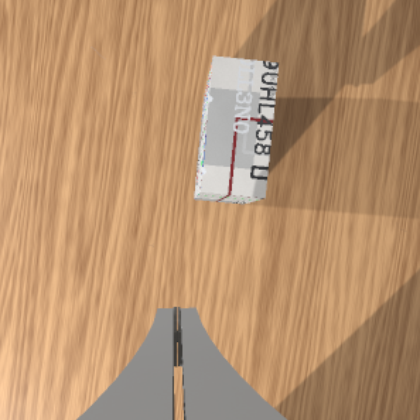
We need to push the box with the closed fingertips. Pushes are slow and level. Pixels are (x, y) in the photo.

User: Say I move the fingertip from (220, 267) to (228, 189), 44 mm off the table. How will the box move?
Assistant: It slides along with almost no turn.
